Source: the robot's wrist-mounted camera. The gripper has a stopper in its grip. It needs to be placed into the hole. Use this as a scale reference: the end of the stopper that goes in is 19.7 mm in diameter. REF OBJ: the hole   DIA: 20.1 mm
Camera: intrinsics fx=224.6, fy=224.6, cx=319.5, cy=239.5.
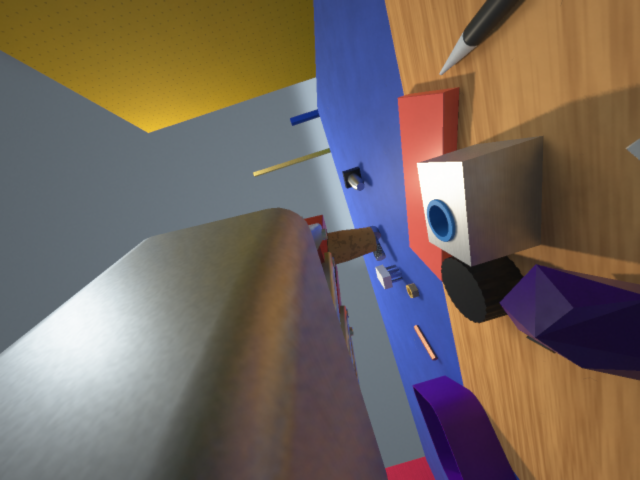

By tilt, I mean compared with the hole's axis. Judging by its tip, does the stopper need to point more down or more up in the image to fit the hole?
up

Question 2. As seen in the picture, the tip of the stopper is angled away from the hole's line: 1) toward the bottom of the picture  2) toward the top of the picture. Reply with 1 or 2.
1

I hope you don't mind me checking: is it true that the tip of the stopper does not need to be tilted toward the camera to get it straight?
No

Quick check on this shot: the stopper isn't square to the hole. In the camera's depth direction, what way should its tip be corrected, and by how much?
Toward the camera, 3°

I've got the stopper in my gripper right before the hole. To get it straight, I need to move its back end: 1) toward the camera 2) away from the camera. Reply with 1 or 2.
2

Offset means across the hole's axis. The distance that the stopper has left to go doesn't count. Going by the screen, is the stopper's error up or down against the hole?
The error is up on the screen.

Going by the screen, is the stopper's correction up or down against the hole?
The correction is down on the screen.

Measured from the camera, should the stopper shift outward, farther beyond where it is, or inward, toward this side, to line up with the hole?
Inward

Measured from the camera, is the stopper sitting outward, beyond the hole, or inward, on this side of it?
Outward

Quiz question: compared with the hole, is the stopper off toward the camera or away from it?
Away from it
